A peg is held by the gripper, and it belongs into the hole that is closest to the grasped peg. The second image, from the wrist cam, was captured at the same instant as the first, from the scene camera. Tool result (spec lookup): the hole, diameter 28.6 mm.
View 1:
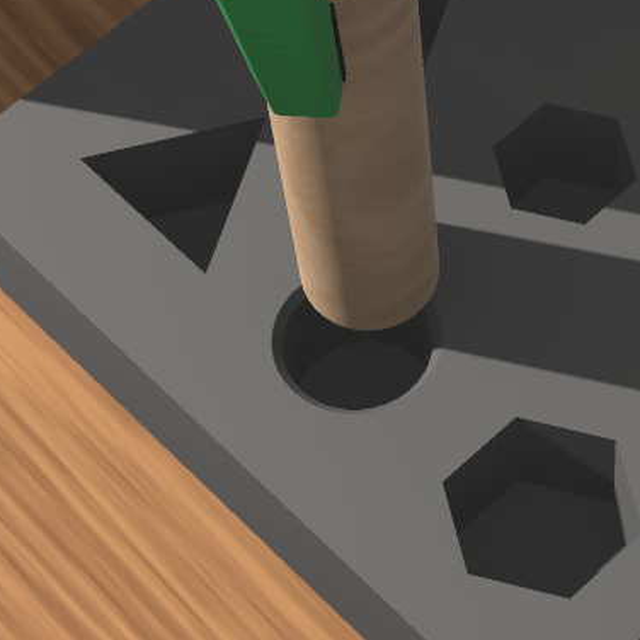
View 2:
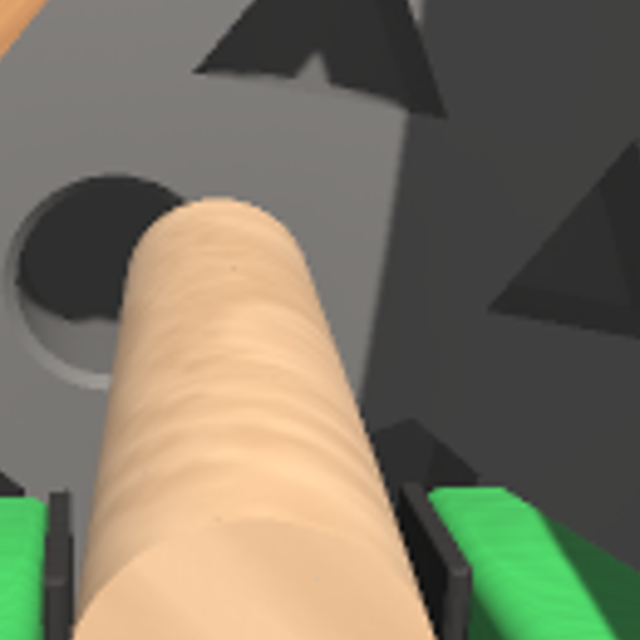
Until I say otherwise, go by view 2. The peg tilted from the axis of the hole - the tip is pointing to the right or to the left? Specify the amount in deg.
4 deg right
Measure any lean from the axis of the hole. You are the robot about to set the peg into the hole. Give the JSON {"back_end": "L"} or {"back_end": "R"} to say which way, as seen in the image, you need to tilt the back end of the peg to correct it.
{"back_end": "R"}
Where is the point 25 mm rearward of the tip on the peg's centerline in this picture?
[222, 337]
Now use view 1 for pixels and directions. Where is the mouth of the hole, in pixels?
[356, 338]
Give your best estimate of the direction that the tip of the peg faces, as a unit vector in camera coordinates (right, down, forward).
[0.01, 0.41, 0.91]
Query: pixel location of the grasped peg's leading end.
[369, 267]
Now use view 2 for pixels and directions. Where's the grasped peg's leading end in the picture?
[217, 289]
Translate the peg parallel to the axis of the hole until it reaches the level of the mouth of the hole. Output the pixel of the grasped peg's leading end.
[217, 287]
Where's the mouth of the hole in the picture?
[113, 284]
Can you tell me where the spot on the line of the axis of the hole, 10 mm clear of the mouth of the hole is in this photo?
[115, 301]
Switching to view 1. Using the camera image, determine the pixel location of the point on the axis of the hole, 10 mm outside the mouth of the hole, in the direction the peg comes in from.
[352, 311]
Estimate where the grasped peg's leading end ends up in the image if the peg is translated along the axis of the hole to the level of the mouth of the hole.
[370, 270]
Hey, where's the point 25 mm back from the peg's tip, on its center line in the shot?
[361, 204]
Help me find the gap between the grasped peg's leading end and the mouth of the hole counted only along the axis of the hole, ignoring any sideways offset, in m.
0.0010
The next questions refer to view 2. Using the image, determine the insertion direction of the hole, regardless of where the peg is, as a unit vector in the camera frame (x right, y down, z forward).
[-0.01, -0.34, 0.94]
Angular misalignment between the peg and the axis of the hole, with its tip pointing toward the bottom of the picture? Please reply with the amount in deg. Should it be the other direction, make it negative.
-1
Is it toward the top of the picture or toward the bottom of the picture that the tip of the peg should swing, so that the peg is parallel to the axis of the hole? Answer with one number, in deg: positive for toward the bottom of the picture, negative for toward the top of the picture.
1
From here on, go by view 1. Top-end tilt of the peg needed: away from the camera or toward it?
The top end needs tilting 4° away from the camera.
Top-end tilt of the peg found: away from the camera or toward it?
The top end is tilted 4° toward the camera.
